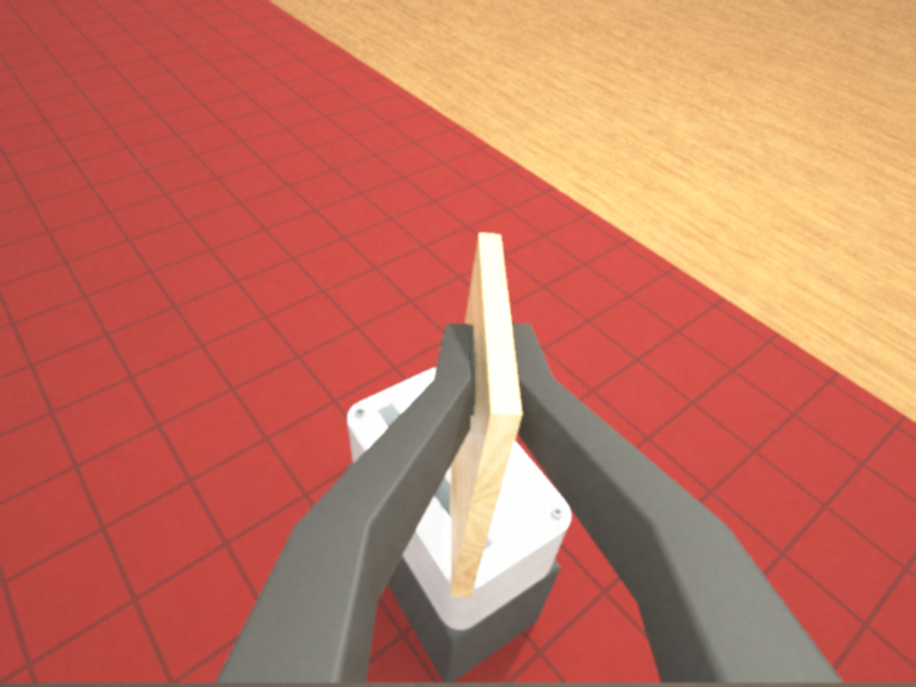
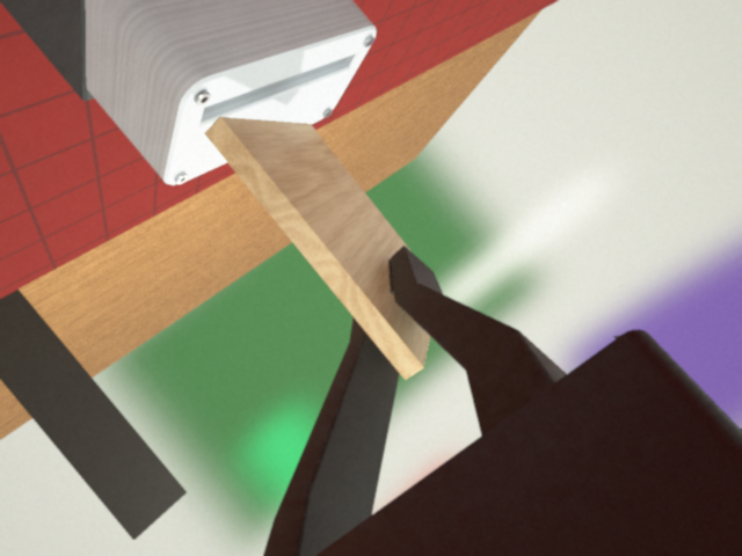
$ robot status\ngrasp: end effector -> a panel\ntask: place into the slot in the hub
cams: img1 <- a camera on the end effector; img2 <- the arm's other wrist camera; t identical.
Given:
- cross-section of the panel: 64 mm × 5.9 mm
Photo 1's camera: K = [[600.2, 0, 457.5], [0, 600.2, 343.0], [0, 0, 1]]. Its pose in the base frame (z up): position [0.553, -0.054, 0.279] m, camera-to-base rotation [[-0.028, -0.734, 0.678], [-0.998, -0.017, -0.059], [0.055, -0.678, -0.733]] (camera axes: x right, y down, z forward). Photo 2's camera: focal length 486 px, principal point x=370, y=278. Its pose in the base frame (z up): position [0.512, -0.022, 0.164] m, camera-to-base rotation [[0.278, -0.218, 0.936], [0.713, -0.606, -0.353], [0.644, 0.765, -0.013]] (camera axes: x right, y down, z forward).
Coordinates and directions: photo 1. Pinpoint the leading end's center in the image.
x=459, y=496
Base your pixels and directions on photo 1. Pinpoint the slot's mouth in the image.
x=429, y=470
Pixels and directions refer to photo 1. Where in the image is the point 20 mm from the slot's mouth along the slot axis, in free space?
x=431, y=437
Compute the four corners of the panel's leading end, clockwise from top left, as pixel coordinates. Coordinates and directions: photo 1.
x=450, y=418, x=466, y=419, x=471, y=598, x=450, y=597
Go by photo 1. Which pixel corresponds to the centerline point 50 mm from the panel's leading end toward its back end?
x=481, y=385
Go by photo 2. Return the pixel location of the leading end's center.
x=267, y=126
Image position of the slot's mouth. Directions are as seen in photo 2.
x=288, y=85
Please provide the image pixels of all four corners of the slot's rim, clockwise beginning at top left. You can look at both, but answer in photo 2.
x=205, y=108, x=358, y=53, x=350, y=68, x=200, y=124
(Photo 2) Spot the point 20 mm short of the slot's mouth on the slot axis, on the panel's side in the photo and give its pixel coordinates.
x=329, y=133
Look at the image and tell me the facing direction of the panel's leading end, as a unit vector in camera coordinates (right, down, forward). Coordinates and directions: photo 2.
[-0.62, -0.78, -0.10]
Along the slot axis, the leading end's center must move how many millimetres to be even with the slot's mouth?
10.1 mm
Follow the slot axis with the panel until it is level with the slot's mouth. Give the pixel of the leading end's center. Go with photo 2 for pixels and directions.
x=245, y=100
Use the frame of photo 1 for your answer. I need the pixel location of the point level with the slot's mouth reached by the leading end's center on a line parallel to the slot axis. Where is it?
x=457, y=512
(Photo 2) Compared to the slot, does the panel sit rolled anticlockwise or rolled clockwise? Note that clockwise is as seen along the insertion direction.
clockwise
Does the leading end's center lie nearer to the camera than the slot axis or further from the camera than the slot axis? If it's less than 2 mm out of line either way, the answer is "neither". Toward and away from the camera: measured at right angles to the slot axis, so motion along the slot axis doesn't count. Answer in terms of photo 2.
nearer
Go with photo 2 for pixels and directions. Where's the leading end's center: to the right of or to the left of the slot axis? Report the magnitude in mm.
left, 12.9 mm
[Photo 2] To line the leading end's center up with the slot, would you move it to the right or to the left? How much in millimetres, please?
right, 12.9 mm
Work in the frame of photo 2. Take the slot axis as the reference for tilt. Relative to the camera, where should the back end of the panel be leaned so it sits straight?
Toward the camera
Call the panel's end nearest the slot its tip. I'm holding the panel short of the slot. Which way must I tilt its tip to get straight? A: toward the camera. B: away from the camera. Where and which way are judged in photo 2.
B
